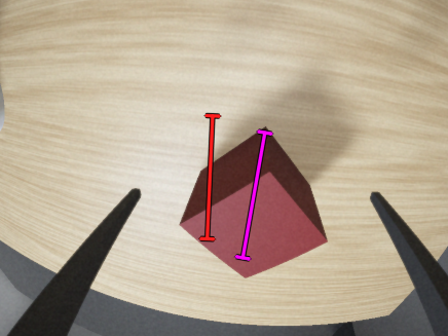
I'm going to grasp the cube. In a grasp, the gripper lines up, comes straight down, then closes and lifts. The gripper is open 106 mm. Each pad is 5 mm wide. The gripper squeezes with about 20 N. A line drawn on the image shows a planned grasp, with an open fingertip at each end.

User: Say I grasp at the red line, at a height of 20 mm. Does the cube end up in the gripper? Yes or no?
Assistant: No
